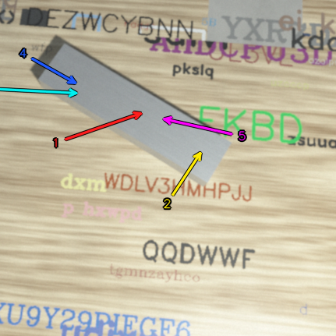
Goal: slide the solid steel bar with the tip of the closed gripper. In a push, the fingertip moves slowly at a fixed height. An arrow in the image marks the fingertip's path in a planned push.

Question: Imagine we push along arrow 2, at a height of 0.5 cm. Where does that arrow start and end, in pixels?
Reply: From [172, 194] to [200, 153]

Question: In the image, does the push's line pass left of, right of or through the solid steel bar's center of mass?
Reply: Right of it

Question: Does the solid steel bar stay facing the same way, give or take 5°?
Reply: No
